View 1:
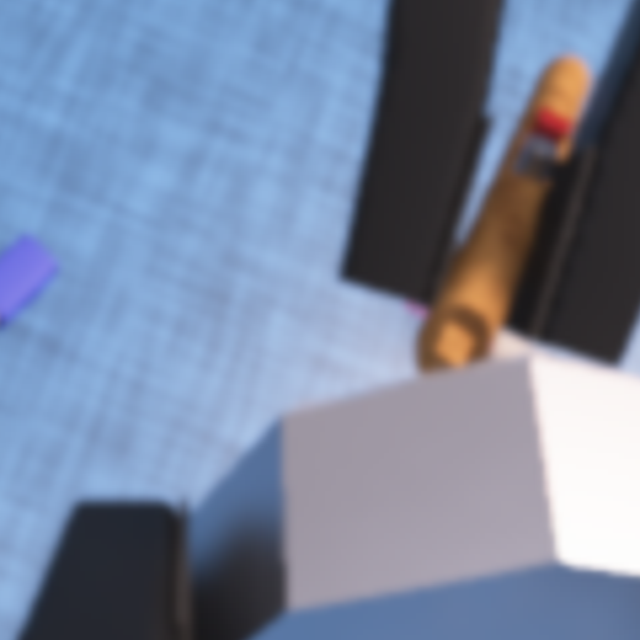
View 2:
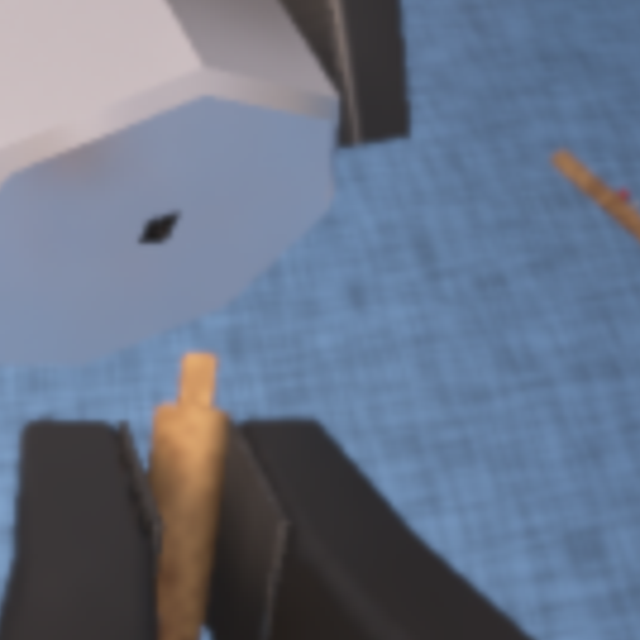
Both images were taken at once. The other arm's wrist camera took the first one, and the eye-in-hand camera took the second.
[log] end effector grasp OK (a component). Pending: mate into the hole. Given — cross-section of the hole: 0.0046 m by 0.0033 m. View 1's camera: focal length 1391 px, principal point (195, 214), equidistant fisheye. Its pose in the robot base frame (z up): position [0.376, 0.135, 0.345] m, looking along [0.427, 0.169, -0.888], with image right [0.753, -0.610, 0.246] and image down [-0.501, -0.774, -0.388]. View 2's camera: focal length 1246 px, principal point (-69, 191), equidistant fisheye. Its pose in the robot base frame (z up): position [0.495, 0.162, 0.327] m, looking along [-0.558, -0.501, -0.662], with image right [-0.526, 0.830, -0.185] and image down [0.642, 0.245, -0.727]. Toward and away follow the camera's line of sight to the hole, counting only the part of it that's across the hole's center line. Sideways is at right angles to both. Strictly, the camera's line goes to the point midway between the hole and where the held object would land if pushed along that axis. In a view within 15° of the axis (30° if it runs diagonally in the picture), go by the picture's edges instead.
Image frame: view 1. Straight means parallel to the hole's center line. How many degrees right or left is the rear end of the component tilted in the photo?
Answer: 16° right.
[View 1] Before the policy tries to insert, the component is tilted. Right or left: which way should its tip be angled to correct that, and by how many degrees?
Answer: Right, 16 degrees
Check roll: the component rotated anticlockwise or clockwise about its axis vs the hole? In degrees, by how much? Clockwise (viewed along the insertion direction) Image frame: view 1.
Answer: Hard to tell from this view: probably between 9 deg clockwise and 24 deg anticlockwise. I'd look again from closer, or from another side.
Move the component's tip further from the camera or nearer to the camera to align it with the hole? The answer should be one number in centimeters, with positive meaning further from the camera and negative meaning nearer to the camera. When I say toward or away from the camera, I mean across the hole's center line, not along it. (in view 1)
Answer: -0.28
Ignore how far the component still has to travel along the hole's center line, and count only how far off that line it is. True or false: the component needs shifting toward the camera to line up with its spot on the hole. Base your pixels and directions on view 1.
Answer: True
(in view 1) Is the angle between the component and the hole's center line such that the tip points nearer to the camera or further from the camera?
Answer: Nearer
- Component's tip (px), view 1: (439, 374)
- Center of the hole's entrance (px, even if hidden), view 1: (458, 482)
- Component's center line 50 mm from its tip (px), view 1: (535, 149)
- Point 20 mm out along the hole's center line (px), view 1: (433, 274)
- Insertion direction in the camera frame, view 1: [0.00, 0.78, -0.63]
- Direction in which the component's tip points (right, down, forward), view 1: [-0.37, 0.42, -0.83]
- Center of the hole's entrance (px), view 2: (158, 229)
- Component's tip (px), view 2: (199, 357)
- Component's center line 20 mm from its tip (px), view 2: (169, 588)
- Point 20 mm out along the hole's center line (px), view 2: (249, 425)
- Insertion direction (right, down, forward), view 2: [-0.29, -0.78, 0.55]
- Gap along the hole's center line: 1.17 cm
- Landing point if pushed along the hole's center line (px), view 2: (149, 248)
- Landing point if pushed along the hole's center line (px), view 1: (453, 499)
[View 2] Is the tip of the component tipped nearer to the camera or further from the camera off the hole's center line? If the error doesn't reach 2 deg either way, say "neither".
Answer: Nearer
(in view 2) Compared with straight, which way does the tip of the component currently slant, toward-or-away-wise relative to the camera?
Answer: Toward the camera
